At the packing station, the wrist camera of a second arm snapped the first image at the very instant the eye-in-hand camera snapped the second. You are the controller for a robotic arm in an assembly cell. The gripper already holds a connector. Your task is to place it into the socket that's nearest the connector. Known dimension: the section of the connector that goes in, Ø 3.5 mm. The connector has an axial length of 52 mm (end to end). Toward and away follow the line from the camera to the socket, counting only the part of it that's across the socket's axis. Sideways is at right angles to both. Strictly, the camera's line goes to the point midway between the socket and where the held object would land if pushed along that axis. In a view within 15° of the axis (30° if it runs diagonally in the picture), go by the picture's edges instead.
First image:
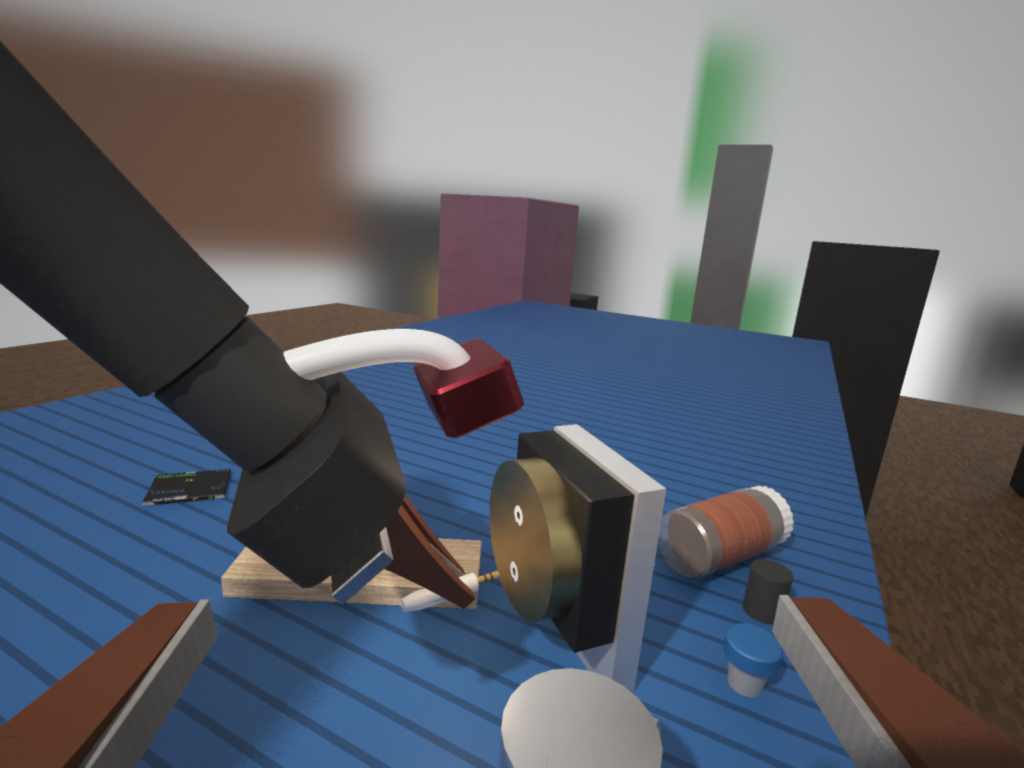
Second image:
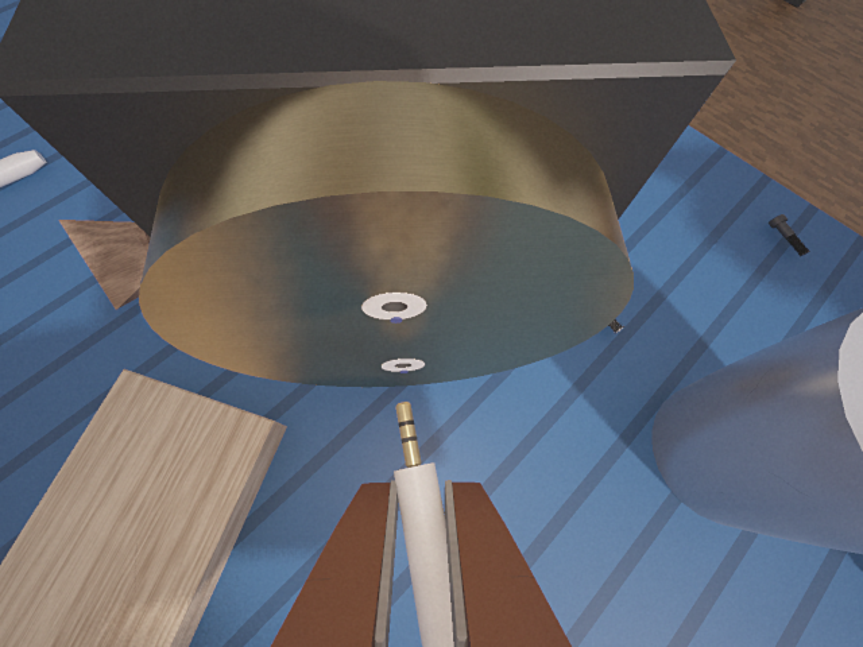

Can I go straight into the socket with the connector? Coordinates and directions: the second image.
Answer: Not yet. Swing the connector's back end 7.4° left, pivoting on its leading end. Then push it straight in.
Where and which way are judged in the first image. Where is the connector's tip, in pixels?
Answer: (498, 573)
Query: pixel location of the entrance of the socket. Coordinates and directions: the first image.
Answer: (514, 571)
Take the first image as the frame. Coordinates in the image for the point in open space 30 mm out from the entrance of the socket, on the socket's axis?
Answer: (460, 582)
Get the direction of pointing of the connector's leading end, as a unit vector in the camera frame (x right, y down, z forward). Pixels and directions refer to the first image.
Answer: [0.87, -0.12, 0.48]
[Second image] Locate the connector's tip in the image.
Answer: (402, 403)
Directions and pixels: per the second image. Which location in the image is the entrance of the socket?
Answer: (403, 365)
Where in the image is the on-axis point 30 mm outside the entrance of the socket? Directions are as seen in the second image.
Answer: (409, 504)
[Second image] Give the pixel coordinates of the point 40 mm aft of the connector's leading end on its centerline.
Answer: (438, 604)
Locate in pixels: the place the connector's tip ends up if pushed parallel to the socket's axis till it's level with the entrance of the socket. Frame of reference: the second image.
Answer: (401, 365)
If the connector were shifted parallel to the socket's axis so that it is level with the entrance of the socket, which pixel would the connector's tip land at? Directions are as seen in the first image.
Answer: (513, 570)
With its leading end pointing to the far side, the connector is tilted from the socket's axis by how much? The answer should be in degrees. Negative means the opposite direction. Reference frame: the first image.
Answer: 4.5
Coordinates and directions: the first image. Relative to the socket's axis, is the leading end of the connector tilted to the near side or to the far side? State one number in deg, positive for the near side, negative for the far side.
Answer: -4.5
